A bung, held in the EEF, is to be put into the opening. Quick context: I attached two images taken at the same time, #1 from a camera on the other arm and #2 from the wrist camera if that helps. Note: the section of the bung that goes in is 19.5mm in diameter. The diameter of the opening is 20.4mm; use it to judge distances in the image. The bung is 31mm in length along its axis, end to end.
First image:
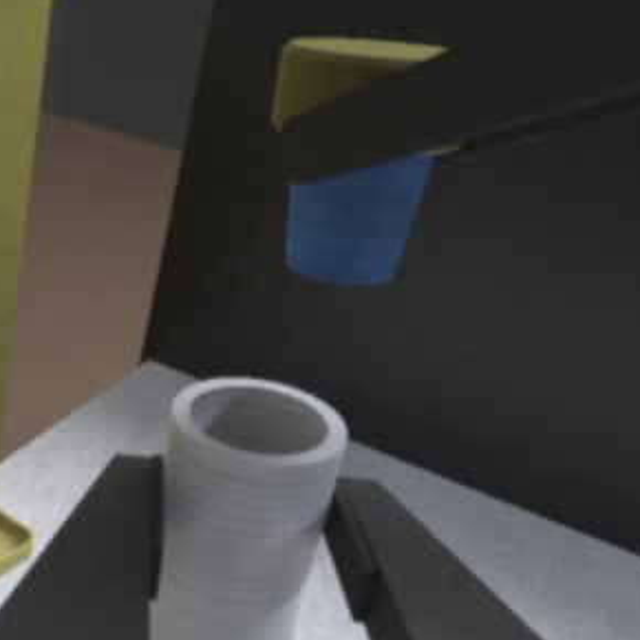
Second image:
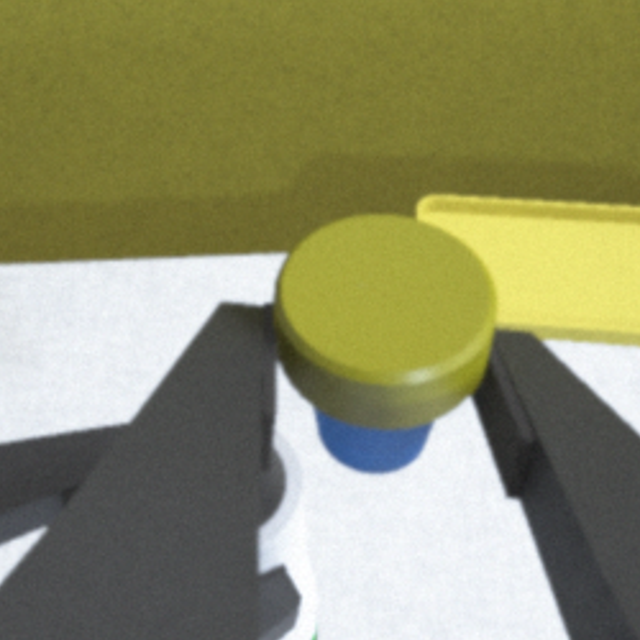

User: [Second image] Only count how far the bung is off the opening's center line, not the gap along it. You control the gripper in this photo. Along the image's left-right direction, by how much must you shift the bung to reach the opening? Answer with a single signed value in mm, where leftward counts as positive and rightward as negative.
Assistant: +23 mm
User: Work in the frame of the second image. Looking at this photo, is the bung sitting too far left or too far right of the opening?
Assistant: It's sitting too far right.
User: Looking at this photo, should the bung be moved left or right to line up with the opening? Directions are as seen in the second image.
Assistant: It should be moved left.
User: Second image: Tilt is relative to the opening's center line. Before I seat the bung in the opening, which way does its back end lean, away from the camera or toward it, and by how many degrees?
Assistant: Away from the camera, by 2 degrees.
